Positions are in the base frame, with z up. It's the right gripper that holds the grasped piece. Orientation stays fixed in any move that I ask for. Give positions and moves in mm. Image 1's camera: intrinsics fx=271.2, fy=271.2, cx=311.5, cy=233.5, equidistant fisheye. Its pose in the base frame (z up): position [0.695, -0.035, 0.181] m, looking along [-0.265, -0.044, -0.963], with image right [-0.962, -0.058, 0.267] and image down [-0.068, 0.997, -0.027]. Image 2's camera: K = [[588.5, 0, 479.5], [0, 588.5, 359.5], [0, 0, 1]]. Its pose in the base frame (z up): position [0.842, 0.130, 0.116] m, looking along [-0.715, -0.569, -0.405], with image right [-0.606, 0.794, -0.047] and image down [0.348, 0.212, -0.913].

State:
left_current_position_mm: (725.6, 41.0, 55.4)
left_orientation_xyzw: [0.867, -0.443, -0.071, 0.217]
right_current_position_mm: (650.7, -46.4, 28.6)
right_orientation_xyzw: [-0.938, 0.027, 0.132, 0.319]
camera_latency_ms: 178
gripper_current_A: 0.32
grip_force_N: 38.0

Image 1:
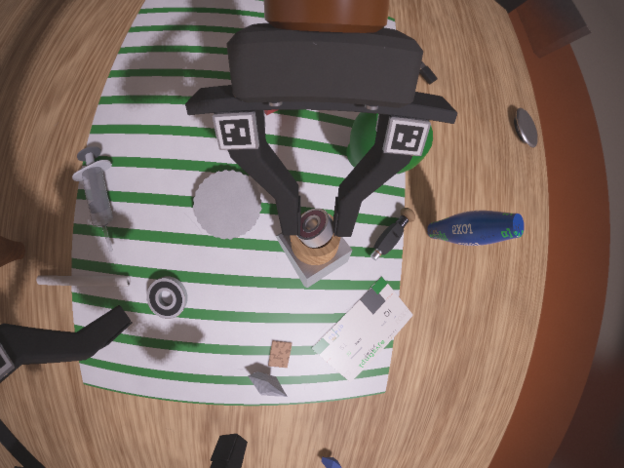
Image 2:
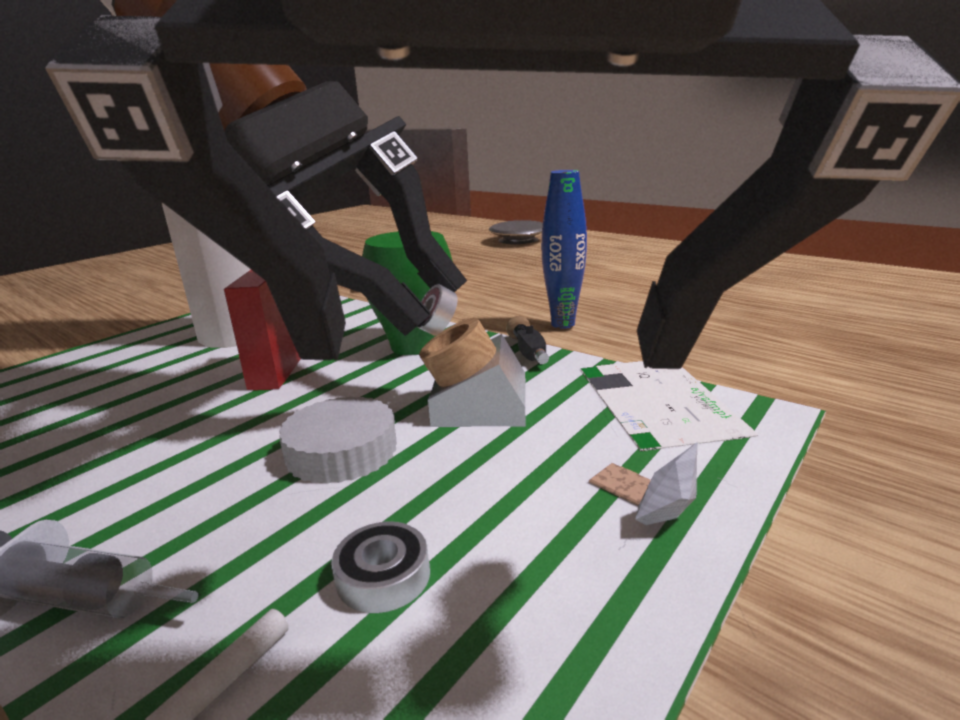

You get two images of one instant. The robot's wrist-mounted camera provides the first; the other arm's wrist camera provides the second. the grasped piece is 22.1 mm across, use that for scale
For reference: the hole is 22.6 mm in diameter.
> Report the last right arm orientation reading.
[-0.938, 0.027, 0.132, 0.319]

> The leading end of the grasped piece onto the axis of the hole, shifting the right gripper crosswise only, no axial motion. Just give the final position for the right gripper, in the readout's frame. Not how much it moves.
(651.7, -50.7, 26.4)
